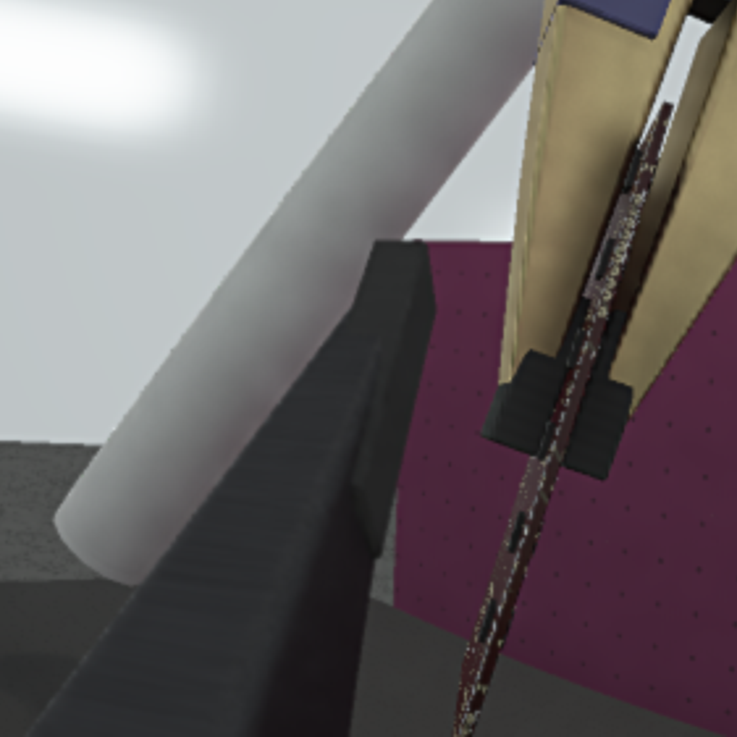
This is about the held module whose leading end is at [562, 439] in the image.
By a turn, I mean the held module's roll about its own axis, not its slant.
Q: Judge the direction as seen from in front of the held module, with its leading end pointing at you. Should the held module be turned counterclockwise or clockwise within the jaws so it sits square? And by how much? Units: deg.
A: Clockwise, 2 degrees
